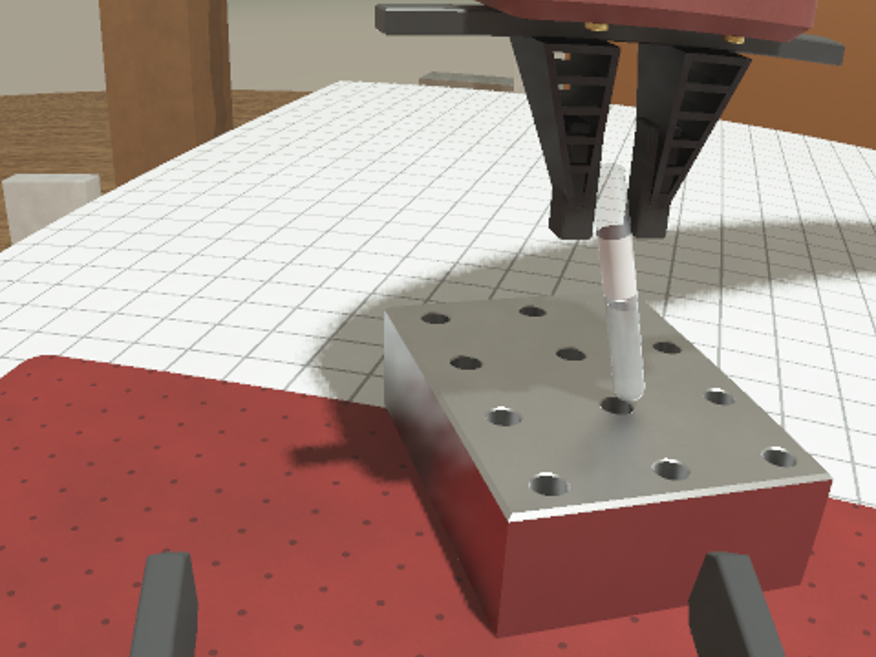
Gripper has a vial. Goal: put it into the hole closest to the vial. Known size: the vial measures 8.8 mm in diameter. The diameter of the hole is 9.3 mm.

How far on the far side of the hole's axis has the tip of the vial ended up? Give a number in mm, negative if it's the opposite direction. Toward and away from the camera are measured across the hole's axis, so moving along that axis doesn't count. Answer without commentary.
2
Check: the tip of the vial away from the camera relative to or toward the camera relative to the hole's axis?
Away
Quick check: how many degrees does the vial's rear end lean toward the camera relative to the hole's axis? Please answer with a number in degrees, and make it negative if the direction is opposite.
9
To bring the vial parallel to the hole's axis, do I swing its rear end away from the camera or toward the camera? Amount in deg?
Away, 9 deg
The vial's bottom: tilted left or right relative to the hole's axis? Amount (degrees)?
Right, 11 deg
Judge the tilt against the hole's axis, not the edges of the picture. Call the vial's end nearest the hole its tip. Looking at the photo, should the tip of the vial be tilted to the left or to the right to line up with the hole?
To the left.
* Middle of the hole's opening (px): (617, 405)
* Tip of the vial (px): (629, 398)
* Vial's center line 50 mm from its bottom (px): (614, 239)
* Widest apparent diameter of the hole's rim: 33 px
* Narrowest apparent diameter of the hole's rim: 15 px
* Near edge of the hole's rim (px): (615, 413)
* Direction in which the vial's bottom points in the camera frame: [0.22, 0.71, 0.67]
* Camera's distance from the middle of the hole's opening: 27.4 cm
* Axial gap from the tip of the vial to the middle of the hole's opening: 2 mm
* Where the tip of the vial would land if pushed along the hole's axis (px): (629, 404)
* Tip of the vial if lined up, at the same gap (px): (617, 399)
